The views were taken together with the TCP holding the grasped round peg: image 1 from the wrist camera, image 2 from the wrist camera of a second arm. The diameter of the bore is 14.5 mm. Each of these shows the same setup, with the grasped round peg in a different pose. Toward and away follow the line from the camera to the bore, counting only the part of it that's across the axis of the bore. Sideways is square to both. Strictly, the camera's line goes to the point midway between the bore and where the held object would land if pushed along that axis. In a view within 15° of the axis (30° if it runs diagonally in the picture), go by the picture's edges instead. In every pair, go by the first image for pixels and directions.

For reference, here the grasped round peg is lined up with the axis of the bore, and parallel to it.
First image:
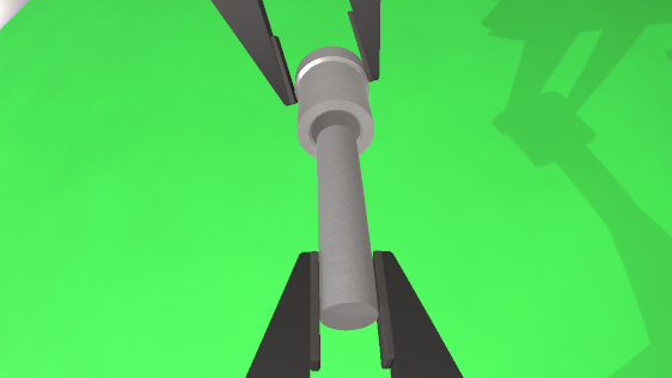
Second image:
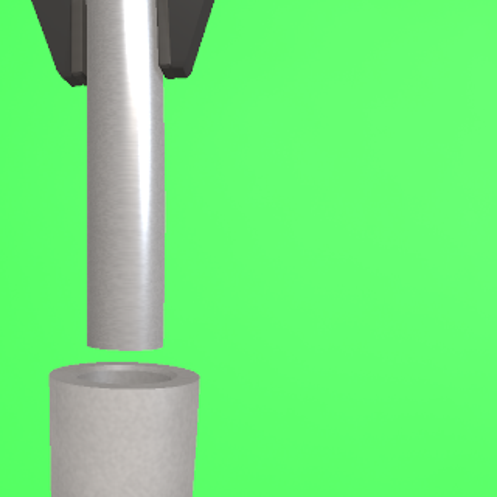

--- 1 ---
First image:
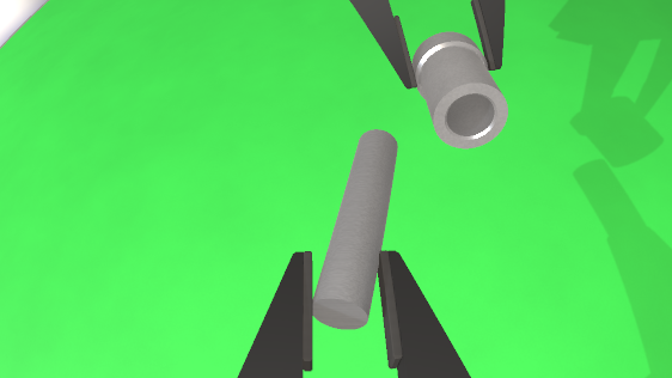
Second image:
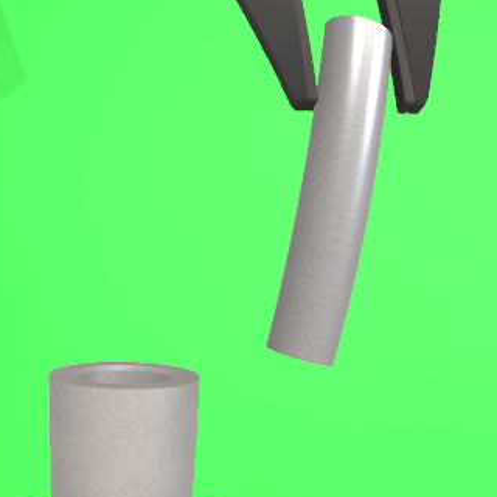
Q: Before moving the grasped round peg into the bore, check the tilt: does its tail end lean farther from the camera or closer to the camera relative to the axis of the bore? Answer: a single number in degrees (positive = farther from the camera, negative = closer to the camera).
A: -5
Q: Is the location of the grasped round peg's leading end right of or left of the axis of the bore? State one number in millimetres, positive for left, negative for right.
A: +28
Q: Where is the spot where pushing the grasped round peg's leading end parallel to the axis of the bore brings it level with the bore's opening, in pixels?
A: (377, 139)
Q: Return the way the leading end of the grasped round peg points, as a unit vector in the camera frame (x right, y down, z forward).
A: [0.24, -0.64, 0.73]
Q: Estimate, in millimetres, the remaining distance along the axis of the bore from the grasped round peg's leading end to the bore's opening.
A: 3 mm
